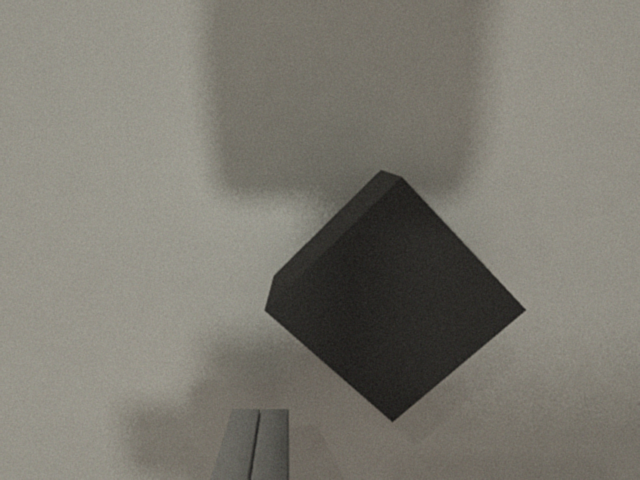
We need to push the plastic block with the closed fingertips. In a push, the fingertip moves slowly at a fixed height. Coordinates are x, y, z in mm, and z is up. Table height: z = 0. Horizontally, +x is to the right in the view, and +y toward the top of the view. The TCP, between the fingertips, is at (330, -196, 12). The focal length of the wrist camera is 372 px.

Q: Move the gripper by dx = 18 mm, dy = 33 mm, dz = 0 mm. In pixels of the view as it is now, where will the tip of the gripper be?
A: (341, 295)

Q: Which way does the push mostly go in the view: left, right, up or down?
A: up

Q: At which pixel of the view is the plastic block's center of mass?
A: (386, 290)

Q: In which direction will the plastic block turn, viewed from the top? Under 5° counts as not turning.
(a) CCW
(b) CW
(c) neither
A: b

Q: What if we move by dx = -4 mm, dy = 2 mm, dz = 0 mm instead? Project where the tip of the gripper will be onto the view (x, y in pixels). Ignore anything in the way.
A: (242, 422)
